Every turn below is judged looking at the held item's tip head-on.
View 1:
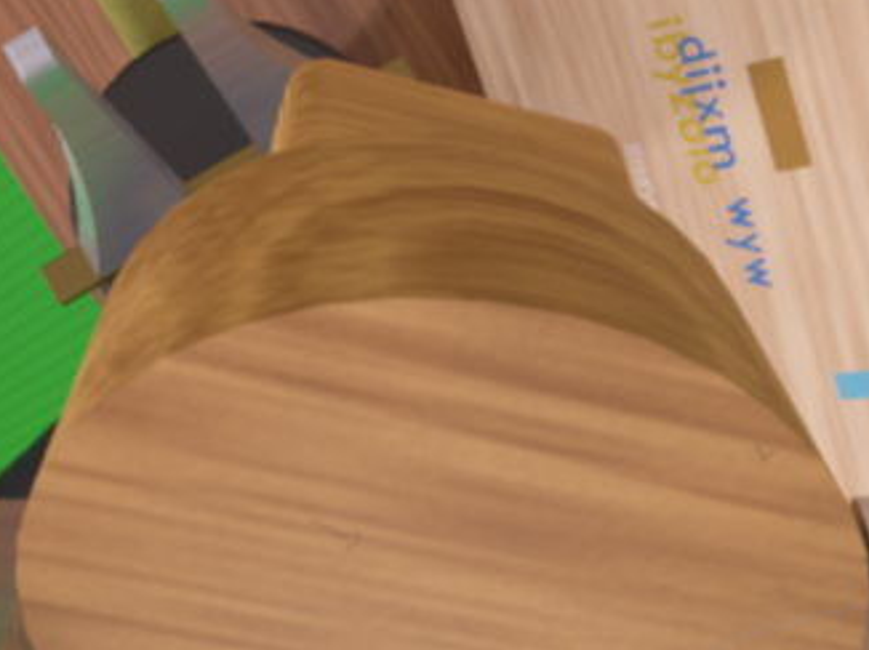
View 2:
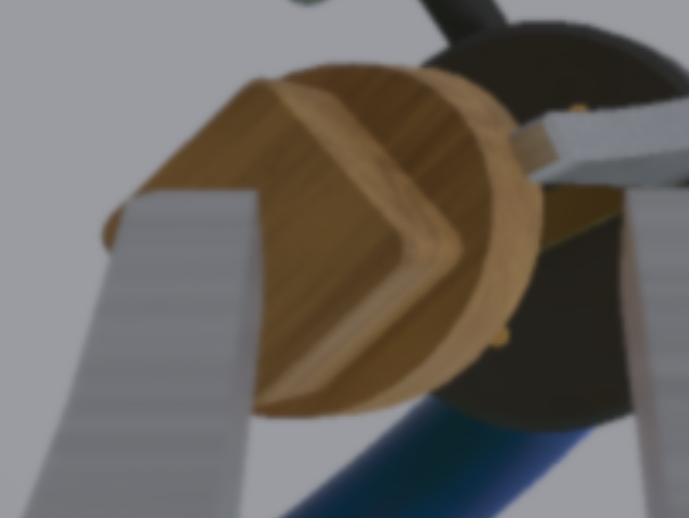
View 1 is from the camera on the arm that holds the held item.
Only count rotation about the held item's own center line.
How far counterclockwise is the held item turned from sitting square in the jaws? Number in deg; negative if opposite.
17
